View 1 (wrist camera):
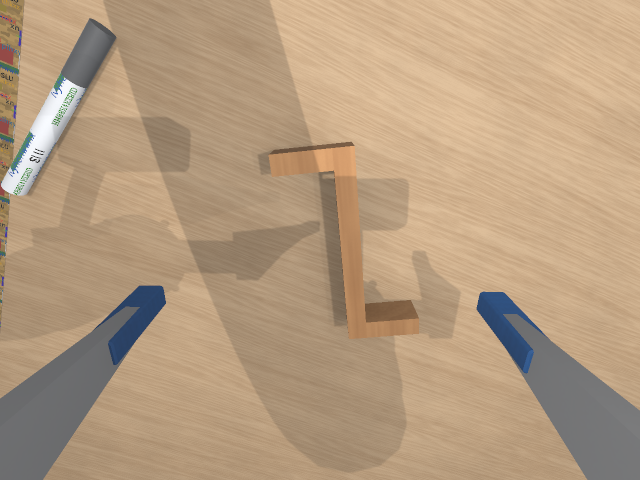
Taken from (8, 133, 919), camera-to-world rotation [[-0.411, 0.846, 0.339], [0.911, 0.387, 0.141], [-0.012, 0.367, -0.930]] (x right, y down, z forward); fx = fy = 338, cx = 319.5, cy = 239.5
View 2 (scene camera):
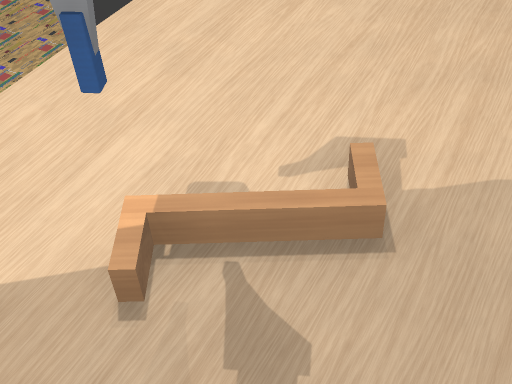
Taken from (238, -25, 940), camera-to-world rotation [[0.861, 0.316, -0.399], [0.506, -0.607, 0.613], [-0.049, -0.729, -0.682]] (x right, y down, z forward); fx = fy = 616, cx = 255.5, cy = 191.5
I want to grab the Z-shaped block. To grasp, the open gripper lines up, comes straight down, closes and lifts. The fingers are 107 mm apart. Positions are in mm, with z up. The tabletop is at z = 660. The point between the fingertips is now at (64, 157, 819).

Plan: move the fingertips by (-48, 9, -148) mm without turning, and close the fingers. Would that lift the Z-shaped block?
No

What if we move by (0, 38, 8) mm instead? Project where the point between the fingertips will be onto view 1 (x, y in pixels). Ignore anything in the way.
(423, 351)

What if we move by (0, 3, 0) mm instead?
(329, 301)

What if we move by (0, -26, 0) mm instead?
(248, 268)

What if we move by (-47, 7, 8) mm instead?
(413, 189)

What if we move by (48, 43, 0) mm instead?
(367, 428)

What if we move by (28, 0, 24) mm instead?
(281, 413)

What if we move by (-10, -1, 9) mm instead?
(331, 285)

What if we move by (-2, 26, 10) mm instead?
(395, 336)
